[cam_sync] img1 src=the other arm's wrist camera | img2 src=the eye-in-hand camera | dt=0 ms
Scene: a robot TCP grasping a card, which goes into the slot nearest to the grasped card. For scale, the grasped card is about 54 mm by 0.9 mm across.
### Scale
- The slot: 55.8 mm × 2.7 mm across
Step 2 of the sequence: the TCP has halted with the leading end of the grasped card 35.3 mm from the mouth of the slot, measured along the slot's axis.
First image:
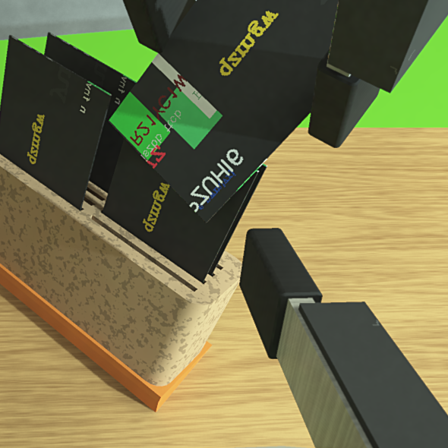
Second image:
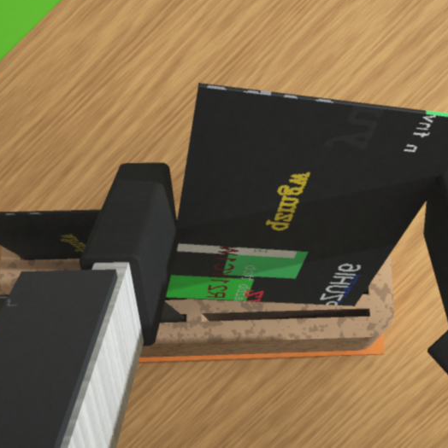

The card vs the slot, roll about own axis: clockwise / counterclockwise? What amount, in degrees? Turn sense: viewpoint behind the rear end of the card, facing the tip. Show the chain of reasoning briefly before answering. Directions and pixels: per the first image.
Across its tip, its midline runs from (110, 124) to (203, 220)
Matched to the slot, that would run from (110, 124) to (203, 220)
So it's rolled about 0°
Final answer: 0 degrees
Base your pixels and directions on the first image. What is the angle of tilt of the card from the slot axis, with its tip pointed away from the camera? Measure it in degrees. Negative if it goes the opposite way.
-9
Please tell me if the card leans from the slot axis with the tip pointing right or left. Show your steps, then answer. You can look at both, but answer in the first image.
Tip at (156, 171)
50 mm back along its center line: (251, 55)
If it were straight, that would be at (205, 31)
The difference has a component of 52.3 px right
At about 3.16 px/mm, that's 52.3 / 3.16 = 16.6 mm
Its rear end leans asin(16.6 / 50) = 19° that way, so its tip points left
Final answer: Left
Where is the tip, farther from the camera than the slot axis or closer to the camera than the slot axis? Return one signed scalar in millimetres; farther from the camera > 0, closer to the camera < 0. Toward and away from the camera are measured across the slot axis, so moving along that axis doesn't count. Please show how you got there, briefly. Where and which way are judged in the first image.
Tip at (156, 171), slot at (141, 251)
Gap along the axis ≈ 35.3 mm
Pushed straight in, it lands at (129, 244)
Its miss has a component of 2.4 px farther from the camera
Scale that way ≈ 1.42 px/mm
Offset = 2.4 / 1.42 = 1.7 mm
Final answer: 1.7
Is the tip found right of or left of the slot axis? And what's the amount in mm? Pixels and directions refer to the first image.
Left, 5.3 mm
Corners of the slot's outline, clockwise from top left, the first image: (88, 216), (92, 214), (197, 289), (194, 291)
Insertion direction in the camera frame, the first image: [-0.27, 0.74, 0.62]
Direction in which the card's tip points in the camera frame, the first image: [-0.60, 0.66, 0.46]
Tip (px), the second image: (263, 301)
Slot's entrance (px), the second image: (286, 314)
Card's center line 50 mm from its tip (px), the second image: (303, 206)
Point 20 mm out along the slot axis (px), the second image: (284, 306)
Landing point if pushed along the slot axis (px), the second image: (269, 317)
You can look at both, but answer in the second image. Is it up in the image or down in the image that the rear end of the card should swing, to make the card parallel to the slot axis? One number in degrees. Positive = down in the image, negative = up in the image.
17
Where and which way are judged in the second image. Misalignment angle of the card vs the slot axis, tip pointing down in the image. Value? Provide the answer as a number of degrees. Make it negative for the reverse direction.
17
